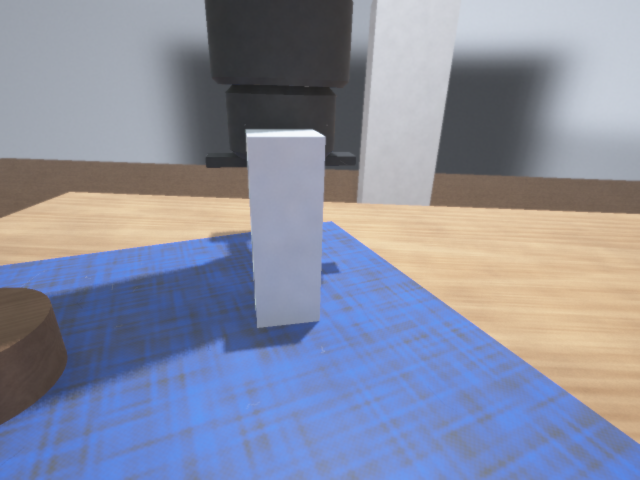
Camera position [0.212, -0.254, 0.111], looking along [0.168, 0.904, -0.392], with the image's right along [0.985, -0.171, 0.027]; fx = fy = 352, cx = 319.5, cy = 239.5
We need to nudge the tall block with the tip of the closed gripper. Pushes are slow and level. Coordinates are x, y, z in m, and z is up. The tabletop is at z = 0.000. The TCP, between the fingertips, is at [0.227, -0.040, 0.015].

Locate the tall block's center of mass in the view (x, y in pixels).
[284, 230]
